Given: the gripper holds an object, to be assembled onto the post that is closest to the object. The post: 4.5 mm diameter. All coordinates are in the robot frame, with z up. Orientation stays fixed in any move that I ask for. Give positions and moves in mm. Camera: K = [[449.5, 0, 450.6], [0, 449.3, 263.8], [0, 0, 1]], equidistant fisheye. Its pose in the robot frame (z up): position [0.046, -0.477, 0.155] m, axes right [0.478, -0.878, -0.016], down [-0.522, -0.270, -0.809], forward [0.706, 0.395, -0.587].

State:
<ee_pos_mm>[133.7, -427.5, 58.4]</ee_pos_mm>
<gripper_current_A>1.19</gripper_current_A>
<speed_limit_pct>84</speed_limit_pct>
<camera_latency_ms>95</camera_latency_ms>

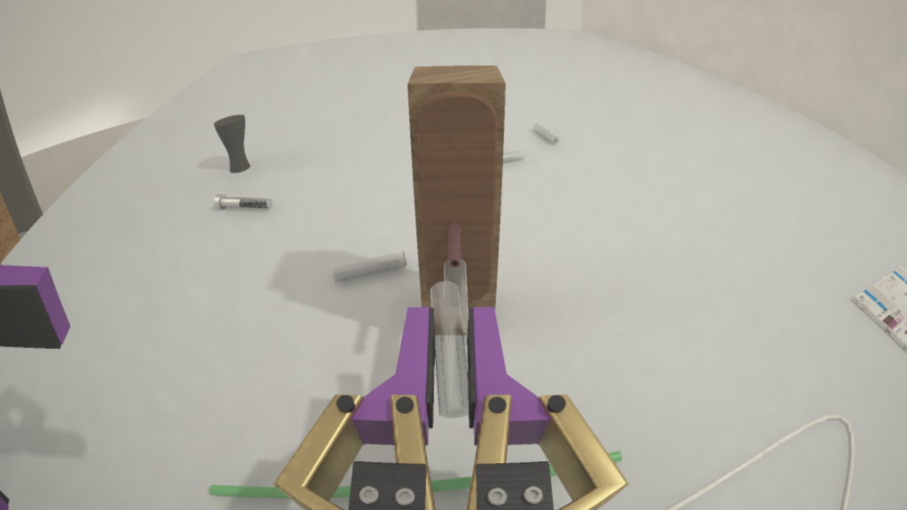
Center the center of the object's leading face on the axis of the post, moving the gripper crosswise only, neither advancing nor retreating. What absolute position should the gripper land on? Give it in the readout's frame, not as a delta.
[135.4, -430.6, 60.1]
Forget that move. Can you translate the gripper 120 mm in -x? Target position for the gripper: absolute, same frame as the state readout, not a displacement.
[13.7, -427.5, 58.4]
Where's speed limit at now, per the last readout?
84%
